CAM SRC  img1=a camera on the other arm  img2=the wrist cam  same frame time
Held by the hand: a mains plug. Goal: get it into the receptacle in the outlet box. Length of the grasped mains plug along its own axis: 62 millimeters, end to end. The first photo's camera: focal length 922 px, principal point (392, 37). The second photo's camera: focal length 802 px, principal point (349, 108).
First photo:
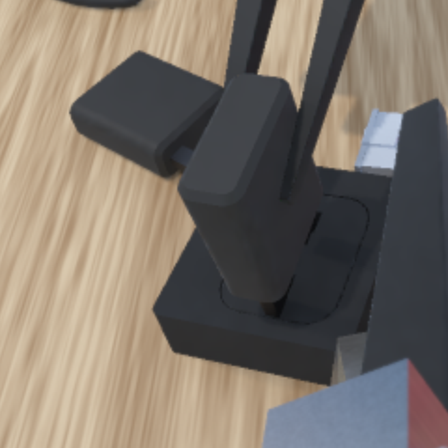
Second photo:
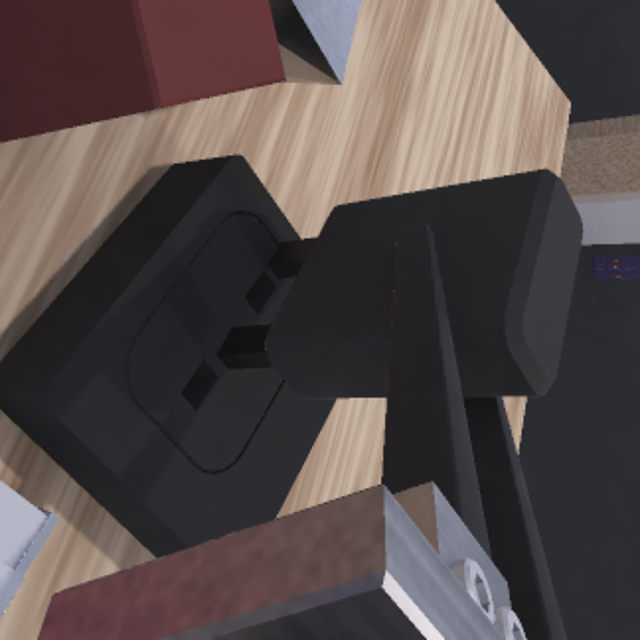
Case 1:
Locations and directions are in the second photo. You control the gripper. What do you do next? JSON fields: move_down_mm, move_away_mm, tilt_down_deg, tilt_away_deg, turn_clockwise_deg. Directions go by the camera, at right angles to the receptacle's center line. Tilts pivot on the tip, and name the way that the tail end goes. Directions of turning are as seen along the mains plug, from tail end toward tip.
{"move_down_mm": 6.5, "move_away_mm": -3.4, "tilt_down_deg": 5, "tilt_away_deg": -3, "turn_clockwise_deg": 0}

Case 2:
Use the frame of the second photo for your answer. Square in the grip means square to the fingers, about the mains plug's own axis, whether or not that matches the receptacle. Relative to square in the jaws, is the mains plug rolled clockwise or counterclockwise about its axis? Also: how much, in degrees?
0°
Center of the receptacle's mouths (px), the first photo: (296, 251)
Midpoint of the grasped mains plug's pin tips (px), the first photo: (291, 269)
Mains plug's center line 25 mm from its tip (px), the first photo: (270, 219)
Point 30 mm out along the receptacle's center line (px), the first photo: (276, 180)
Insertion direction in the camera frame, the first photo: [0.11, 0.76, 0.64]
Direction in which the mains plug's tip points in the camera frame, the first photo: [0.13, 0.69, 0.71]
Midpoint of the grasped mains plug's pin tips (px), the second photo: (254, 302)
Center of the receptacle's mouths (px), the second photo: (231, 336)
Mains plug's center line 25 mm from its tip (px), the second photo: (359, 291)
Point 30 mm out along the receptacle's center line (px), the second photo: (354, 343)
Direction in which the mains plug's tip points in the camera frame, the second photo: [-0.81, 0.21, 0.55]
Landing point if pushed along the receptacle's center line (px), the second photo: (247, 302)
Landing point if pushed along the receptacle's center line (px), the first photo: (292, 273)

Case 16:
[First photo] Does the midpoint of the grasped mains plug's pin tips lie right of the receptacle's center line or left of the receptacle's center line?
Left

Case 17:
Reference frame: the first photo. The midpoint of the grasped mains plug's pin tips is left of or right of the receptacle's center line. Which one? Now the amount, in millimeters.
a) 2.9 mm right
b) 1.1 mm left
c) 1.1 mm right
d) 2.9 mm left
d

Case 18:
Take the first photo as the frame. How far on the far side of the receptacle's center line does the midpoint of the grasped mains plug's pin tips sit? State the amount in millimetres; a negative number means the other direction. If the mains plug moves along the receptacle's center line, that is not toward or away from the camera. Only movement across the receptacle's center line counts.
-6.8

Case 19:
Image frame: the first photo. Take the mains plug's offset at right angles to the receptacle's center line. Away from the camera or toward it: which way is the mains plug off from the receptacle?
toward
